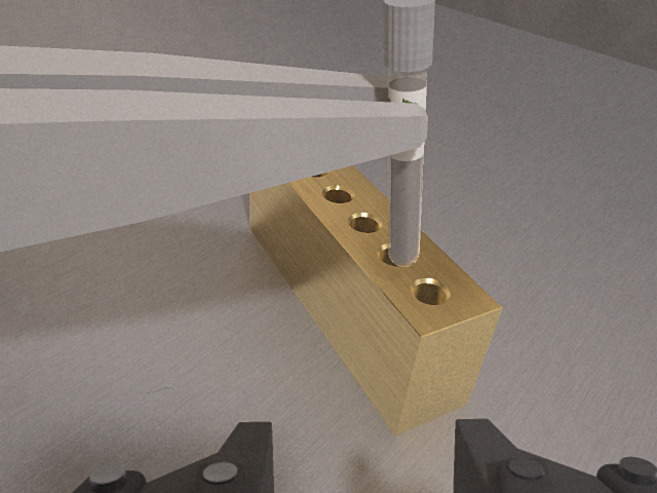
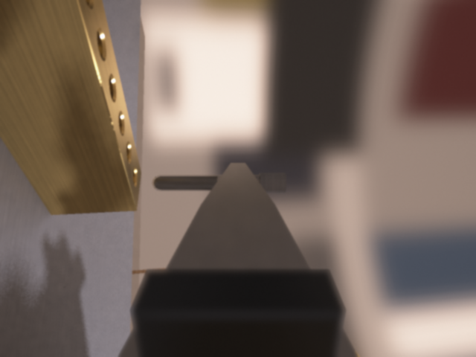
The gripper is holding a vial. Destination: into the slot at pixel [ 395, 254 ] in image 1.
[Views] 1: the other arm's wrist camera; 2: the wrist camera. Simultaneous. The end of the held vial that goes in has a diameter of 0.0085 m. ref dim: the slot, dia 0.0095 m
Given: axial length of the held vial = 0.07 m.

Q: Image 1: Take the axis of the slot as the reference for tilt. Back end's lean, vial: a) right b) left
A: b
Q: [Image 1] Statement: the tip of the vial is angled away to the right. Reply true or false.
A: true
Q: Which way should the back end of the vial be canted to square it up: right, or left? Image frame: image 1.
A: It should be canted right.
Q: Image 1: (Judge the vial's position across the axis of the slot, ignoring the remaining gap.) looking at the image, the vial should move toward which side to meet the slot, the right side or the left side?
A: the left side
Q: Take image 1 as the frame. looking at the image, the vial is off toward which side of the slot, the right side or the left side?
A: the right side
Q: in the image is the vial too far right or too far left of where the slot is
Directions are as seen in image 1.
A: too far right
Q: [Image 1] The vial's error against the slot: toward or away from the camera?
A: Toward
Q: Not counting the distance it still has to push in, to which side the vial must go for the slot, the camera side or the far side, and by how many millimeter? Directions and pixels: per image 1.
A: To the far side, 16.5 mm.
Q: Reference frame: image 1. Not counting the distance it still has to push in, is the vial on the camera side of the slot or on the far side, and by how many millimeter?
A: On the camera side, 16.5 mm.
